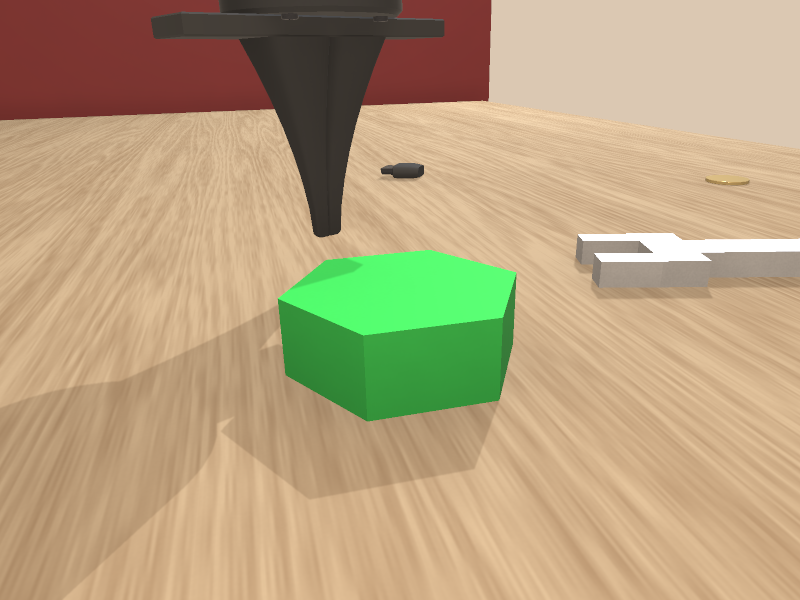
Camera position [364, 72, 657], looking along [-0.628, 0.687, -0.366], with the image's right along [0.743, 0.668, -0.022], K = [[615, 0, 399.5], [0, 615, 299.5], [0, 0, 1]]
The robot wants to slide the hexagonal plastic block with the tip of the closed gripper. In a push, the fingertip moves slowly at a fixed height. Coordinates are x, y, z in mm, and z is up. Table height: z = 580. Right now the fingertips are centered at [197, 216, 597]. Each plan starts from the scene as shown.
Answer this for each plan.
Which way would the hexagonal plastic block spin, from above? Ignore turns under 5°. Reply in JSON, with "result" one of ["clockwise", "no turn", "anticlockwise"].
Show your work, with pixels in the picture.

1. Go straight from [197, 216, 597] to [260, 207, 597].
Center of mass: [403, 322]
Path: [327, 234] to [448, 275]
Looking along the push, its line passes 23 mm left of the center of mass.
Pushing on the left turns it clockwise.
Answer: {"result": "clockwise"}

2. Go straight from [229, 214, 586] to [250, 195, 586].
Center of mass: [403, 322]
Path: [389, 282] to [397, 315]
The line of the push goes through the center of mass.
That leaves almost no lever to turn it.
Answer: {"result": "no turn"}

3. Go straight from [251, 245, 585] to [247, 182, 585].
Center of mass: [403, 322]
Path: [495, 275] to [360, 329]
Looking along the push, its line passes 15 mm right of the center of mass.
Pushing on the right turns it counterclockwise.
Answer: {"result": "anticlockwise"}

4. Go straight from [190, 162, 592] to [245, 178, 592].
Center of mass: [403, 322]
Path: [185, 283] to [341, 310]
Looking along the push, its line passes 1 mm right of the center of mass.
That leaves almost no lever to turn it.
Answer: {"result": "no turn"}

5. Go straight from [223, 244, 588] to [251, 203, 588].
Center of mass: [403, 322]
Path: [429, 253] to [416, 300]
Looking along the push, its line passes 1 mm left of the center of mass.
That leaves almost no lever to turn it.
Answer: {"result": "no turn"}
